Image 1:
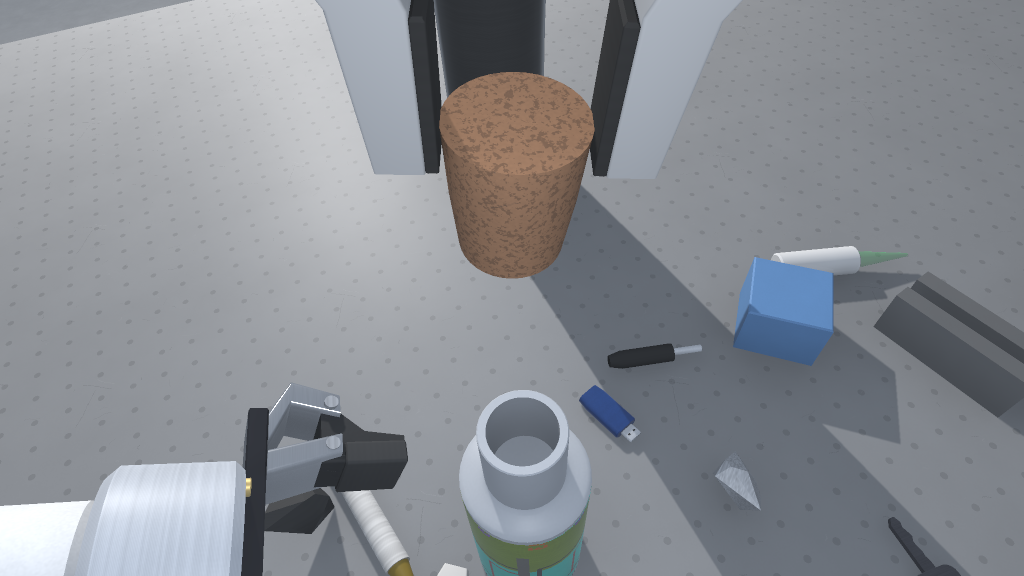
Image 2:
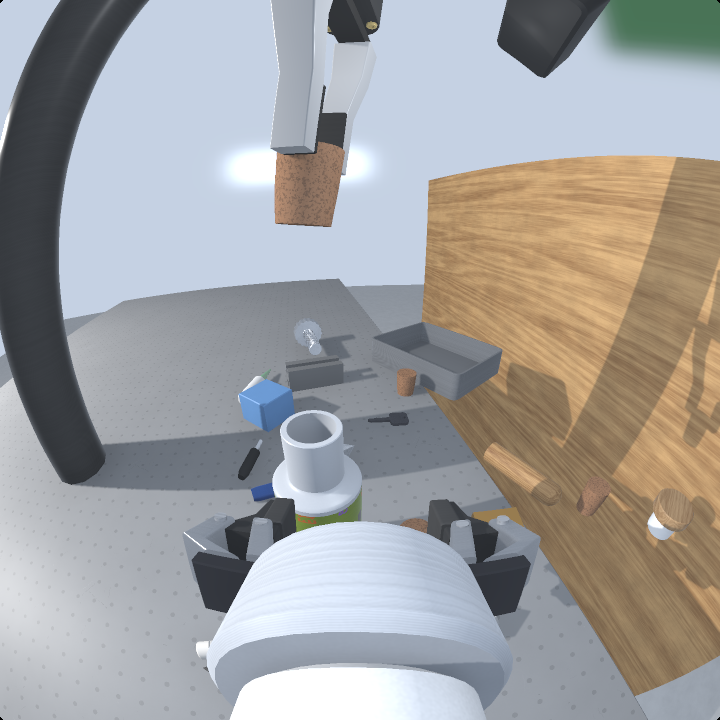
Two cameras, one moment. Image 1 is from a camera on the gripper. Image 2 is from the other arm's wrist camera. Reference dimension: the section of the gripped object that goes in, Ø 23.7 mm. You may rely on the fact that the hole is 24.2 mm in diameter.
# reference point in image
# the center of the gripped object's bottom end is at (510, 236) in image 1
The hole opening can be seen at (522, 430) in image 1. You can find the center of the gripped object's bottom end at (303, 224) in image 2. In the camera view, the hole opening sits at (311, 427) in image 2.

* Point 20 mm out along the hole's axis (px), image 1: (520, 400)
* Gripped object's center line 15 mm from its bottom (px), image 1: (513, 183)
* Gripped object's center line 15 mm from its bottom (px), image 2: (306, 186)
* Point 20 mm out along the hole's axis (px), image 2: (308, 391)
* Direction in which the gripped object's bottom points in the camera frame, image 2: [-0.10, 0.92, 0.37]
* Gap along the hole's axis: 91 mm
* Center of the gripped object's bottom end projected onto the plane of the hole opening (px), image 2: (314, 427)
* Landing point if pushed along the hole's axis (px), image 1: (522, 435)

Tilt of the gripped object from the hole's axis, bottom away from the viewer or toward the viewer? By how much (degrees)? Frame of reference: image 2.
2.1° toward

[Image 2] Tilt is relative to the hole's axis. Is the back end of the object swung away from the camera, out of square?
Yes

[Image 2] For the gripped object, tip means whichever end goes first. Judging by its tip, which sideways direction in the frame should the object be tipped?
Right

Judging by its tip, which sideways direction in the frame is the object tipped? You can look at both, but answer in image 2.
Left

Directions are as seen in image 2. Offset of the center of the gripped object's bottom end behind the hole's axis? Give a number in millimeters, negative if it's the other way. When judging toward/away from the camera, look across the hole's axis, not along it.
-1

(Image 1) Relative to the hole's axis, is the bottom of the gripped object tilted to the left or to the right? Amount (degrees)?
4.2° left

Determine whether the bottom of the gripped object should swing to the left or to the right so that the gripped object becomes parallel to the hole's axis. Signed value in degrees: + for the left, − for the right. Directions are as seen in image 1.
-4.2
